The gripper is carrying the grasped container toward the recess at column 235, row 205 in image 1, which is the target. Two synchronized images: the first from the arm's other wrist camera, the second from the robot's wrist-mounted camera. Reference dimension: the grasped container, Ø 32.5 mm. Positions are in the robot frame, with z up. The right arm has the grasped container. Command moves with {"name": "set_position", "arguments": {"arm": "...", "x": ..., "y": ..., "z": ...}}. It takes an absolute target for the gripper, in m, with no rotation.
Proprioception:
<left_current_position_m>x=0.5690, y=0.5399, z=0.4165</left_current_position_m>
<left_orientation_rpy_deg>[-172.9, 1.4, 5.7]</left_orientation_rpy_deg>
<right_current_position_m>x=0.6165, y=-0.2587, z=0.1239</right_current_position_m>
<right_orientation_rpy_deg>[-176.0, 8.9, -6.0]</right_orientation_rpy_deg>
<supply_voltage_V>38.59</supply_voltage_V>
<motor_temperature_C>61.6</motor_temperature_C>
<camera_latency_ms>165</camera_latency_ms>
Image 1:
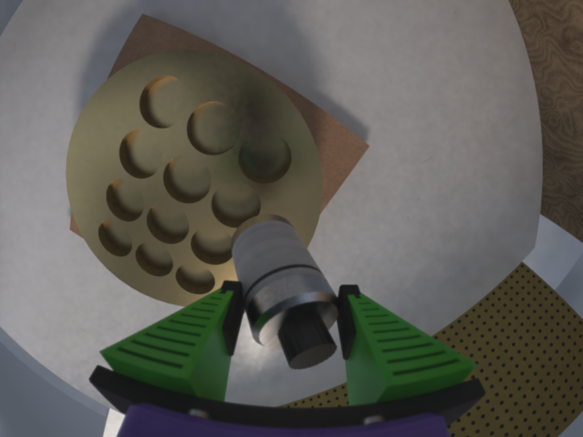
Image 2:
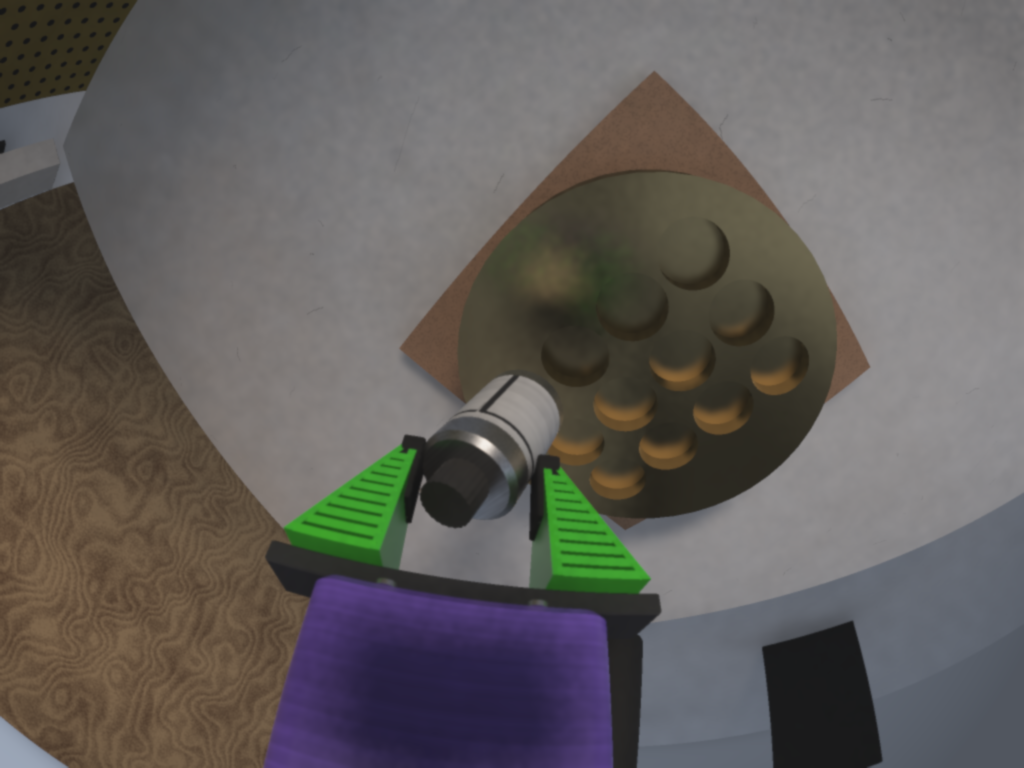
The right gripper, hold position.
{"name": "set_position", "arguments": {"arm": "right", "x": 0.6165, "y": -0.2587, "z": 0.1239}}
